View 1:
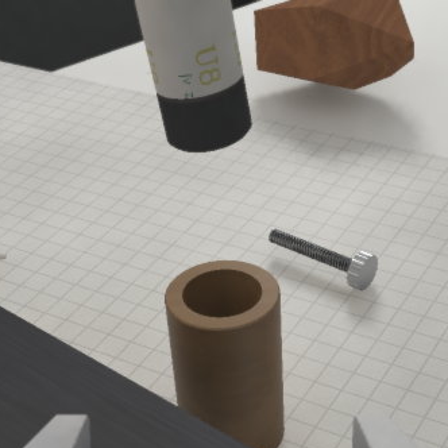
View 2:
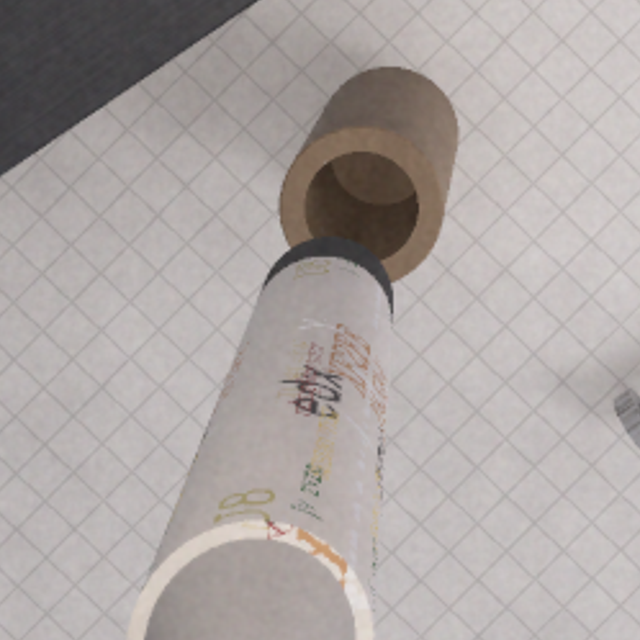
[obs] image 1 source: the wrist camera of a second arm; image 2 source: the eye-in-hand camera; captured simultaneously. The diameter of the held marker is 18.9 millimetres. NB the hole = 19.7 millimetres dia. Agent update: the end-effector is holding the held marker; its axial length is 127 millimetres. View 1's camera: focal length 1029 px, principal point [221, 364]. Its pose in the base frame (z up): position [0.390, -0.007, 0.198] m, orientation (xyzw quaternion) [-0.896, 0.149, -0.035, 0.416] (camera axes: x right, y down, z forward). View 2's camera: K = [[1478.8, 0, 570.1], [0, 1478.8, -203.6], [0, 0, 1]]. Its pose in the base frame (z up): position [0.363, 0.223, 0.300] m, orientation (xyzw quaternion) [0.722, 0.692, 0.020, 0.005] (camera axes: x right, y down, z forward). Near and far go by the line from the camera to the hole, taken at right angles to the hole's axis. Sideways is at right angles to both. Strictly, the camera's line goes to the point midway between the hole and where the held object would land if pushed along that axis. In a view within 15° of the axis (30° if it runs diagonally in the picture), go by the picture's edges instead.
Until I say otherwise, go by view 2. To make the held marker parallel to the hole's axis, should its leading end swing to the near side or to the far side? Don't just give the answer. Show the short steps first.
If it were straight, the held marker would be seen about 22° from end-on
It's seen about 15° from end-on
Its rear end leans 22 - 15 = 7° to the near side, so its leading end points to the far side
Answer: Near side
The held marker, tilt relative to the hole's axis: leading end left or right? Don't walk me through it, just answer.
Left
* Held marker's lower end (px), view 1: [210, 134]
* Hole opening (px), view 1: [222, 292]
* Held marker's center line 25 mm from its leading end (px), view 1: [187, 22]
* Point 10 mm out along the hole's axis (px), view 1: [219, 259]
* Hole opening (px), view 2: [361, 207]
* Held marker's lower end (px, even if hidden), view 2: [327, 301]
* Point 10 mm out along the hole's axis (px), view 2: [354, 226]
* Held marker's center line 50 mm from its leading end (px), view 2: [299, 426]
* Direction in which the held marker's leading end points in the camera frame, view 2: [-0.10, 0.07, 0.99]
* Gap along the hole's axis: 42.9 mm
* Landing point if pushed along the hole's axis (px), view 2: [363, 208]
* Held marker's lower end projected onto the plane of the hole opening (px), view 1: [222, 292]
